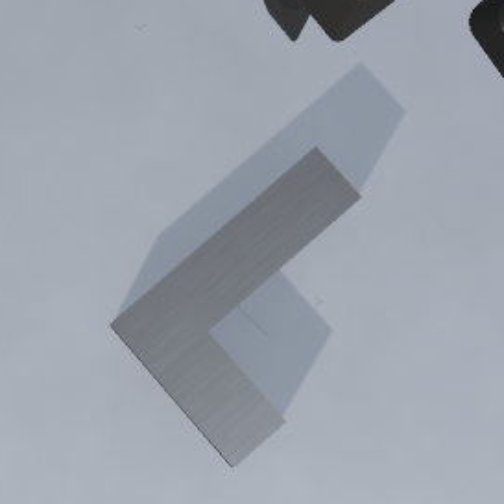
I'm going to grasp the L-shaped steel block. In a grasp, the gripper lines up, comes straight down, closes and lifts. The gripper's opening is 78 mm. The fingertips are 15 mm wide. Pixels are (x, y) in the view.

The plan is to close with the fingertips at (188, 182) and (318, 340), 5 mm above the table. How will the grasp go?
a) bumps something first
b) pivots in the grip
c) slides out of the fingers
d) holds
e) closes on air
d
